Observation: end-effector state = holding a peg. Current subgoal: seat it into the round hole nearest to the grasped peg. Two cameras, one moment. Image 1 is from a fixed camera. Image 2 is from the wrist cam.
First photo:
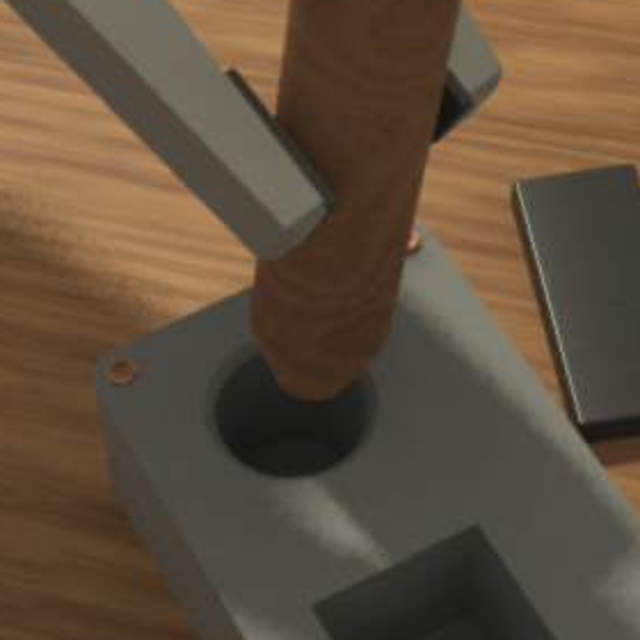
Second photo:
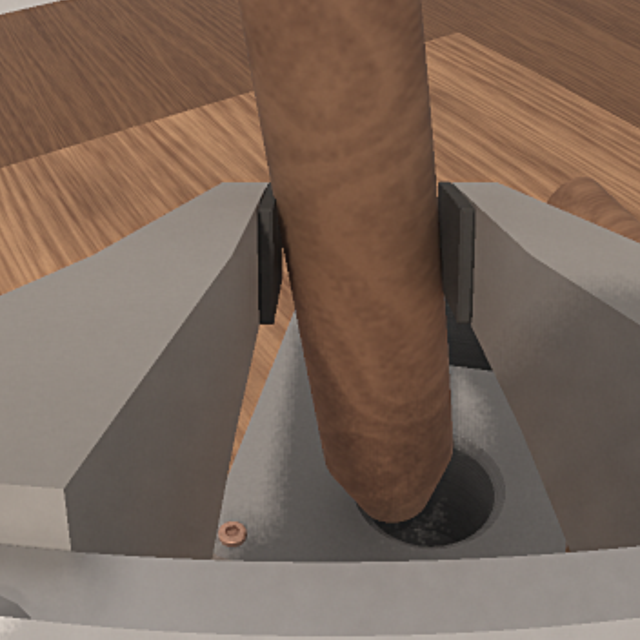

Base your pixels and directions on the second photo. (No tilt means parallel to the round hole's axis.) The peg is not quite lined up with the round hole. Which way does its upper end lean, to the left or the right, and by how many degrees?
To the left, 8°
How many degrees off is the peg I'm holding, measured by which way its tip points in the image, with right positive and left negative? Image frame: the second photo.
8°
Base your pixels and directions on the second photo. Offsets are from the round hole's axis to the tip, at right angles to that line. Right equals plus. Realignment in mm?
6.9 mm
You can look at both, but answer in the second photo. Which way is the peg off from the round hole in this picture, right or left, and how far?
Left, 6.9 mm
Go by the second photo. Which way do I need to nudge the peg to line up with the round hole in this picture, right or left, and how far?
Right, 6.9 mm
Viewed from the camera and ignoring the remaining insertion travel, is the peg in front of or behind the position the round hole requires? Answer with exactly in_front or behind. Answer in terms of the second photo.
in_front
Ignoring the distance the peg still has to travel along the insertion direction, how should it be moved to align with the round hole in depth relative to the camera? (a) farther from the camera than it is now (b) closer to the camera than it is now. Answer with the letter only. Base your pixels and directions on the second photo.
a
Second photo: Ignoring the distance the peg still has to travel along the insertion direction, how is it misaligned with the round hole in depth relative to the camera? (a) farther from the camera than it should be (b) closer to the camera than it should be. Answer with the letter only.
b
